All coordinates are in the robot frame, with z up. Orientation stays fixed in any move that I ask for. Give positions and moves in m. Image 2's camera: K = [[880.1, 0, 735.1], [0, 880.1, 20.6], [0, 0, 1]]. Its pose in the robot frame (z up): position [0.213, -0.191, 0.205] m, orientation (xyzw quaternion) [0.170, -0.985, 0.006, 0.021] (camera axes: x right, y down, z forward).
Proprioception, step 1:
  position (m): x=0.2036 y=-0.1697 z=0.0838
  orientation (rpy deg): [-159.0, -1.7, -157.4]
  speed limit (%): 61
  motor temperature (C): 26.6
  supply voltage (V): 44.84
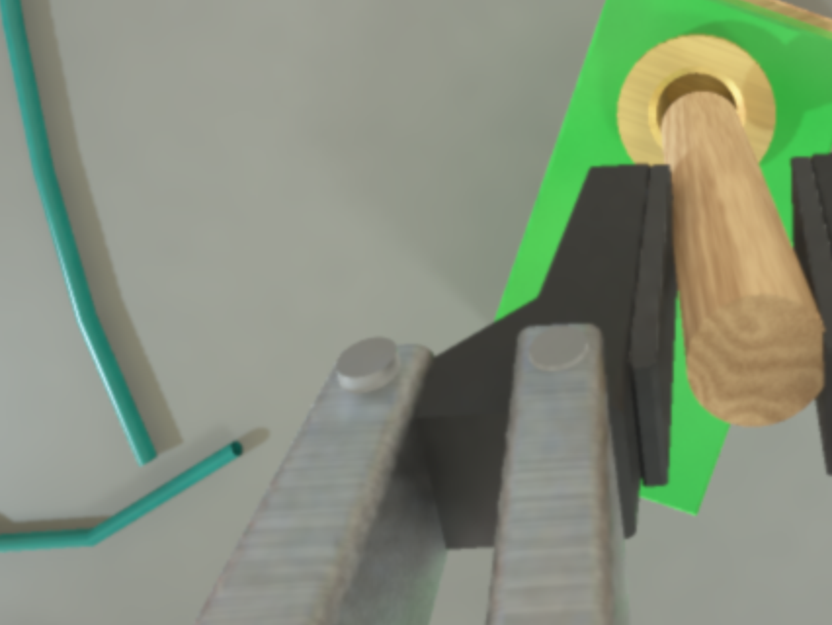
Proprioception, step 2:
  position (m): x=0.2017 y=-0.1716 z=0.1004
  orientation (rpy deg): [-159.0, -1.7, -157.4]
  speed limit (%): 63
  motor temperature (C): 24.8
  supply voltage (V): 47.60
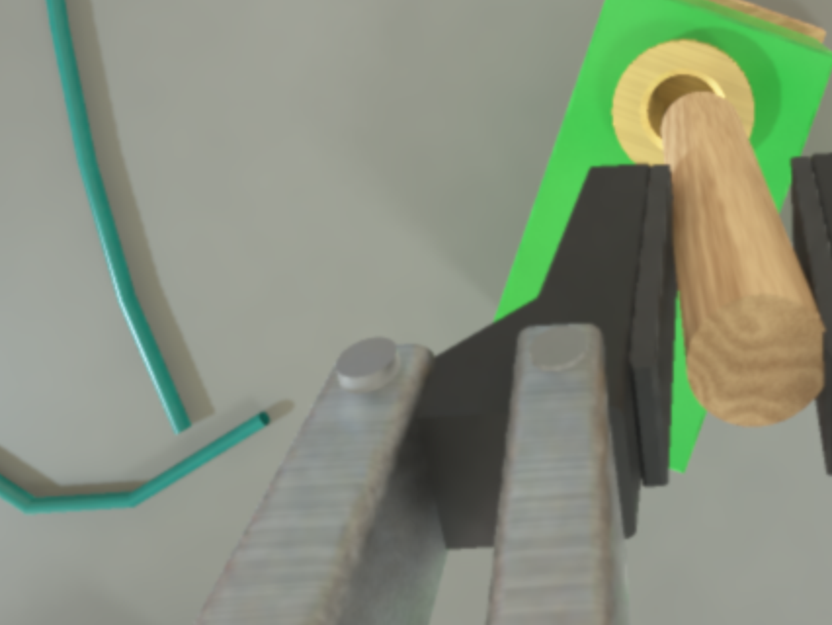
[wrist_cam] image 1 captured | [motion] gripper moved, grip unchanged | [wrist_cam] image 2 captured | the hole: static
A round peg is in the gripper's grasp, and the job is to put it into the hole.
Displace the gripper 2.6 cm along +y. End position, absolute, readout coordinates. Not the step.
x=0.2017 y=-0.1456 z=0.1004

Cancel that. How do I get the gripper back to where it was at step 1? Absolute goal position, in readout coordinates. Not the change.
x=0.2036 y=-0.1697 z=0.0838

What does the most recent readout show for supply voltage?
47.60 V
